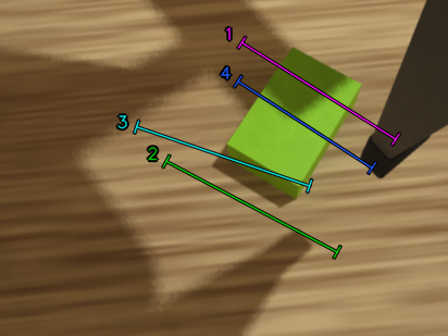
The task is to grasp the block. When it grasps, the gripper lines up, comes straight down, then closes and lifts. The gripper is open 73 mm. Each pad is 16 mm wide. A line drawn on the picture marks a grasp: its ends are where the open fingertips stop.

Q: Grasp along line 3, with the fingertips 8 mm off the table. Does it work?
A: No.
